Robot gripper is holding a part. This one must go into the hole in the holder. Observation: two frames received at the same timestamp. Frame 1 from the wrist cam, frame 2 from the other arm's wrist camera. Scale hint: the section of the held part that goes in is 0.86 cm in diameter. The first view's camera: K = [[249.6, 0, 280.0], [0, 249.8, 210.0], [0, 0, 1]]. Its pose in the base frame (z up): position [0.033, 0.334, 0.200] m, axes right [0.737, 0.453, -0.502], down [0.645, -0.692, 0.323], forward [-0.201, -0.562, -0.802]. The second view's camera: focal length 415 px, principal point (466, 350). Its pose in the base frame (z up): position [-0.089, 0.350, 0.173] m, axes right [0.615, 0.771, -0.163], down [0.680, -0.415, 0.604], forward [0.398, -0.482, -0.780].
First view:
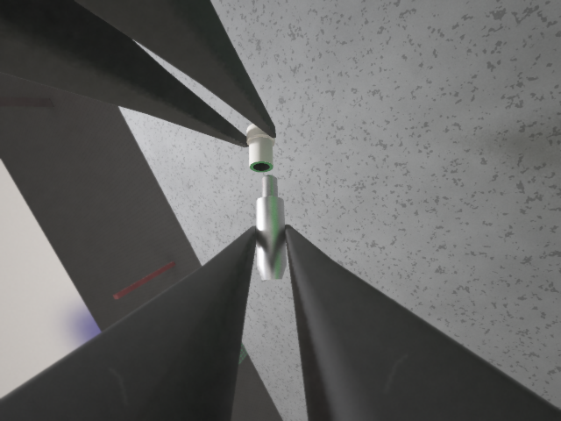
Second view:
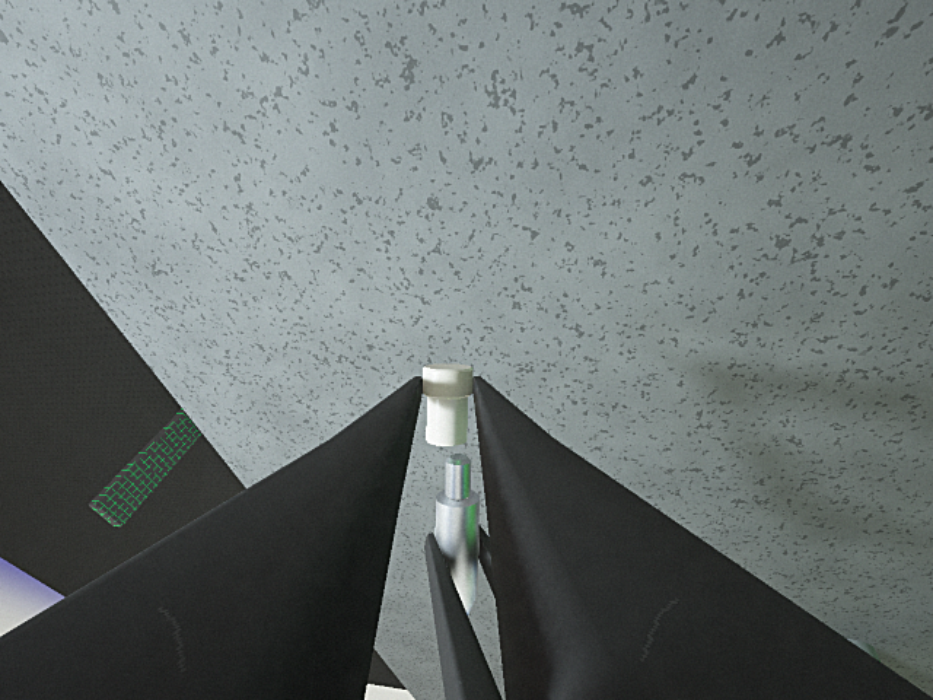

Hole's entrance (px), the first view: (261, 167)
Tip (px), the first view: (269, 177)
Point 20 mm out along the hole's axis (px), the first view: (262, 200)
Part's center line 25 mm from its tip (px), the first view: (270, 221)
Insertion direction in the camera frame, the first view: [-0.04, -0.95, 0.30]
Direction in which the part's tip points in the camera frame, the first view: [-0.04, -0.95, 0.30]
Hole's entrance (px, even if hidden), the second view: (447, 439)
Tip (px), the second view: (458, 456)
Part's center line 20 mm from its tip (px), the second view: (457, 514)
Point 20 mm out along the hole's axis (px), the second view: (446, 498)
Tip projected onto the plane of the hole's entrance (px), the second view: (458, 437)
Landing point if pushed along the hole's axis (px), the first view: (269, 166)
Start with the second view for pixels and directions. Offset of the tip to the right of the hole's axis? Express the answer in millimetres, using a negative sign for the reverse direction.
3.9
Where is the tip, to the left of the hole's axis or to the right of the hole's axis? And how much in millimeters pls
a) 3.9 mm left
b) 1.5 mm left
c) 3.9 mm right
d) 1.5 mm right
c
